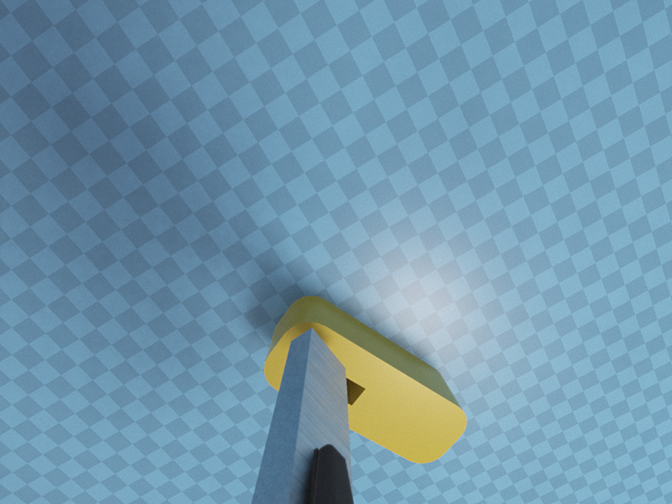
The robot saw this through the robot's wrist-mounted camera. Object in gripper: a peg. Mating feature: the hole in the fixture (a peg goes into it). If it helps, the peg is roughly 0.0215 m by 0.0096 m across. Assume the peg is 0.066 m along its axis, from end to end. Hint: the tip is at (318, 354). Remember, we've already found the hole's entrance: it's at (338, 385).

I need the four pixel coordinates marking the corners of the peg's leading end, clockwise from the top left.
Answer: (290, 341), (311, 327), (345, 368), (325, 380)
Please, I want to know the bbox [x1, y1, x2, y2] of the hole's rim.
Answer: [309, 364, 365, 405]
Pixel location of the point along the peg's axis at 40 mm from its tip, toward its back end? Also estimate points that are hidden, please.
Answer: (310, 461)
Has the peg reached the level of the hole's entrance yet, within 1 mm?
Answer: No
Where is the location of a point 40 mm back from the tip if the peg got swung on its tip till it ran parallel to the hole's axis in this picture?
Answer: (318, 456)
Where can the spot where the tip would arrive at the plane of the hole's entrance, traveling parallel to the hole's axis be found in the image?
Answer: (318, 339)
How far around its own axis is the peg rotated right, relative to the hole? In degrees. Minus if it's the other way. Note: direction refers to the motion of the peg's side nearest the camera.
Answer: 19
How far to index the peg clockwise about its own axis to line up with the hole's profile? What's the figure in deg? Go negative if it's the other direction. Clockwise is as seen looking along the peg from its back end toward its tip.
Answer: -19
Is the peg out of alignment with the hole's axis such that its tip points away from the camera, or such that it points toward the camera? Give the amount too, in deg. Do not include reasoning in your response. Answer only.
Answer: Toward, 2°
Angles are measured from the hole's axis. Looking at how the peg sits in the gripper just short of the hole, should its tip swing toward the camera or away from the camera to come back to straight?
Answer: Its tip should swing 2° away from the camera.
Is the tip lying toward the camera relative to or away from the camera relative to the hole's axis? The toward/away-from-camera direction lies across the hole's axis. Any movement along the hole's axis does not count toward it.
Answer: Toward
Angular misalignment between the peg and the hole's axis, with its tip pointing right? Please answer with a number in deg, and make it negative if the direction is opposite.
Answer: 3
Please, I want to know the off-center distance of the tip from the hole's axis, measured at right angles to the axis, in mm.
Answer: 24 mm
